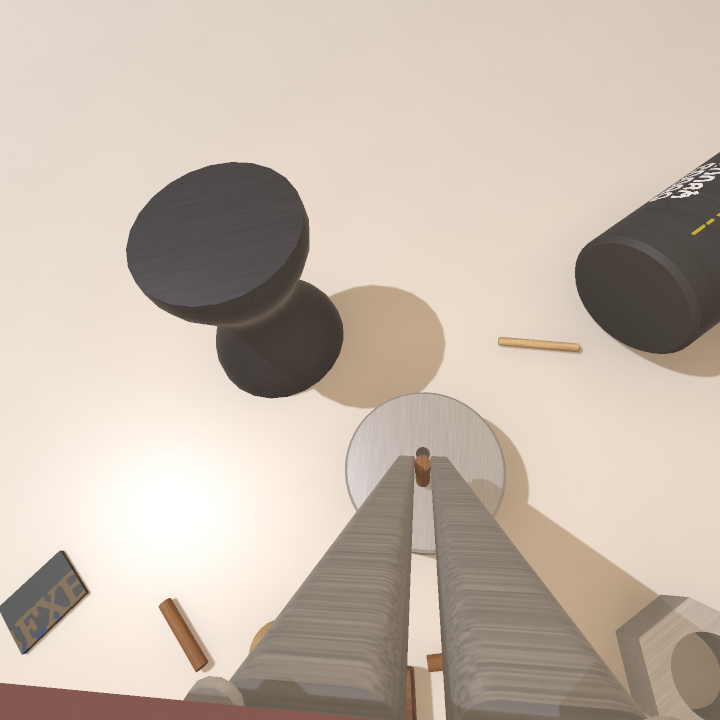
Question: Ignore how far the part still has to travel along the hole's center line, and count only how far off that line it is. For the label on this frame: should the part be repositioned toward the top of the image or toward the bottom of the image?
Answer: Top
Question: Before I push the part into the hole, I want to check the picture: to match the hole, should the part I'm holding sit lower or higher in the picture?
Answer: higher
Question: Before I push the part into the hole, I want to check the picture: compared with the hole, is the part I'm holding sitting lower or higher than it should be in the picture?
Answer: lower
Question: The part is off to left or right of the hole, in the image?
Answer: Left
